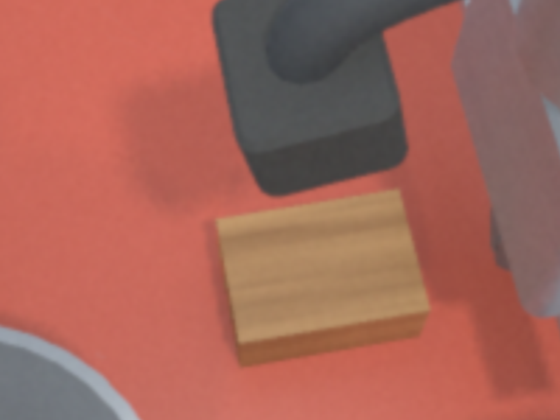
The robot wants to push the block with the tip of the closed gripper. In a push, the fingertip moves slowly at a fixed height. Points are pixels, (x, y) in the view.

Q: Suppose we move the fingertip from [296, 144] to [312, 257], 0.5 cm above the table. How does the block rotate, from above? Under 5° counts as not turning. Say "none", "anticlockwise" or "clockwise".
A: none
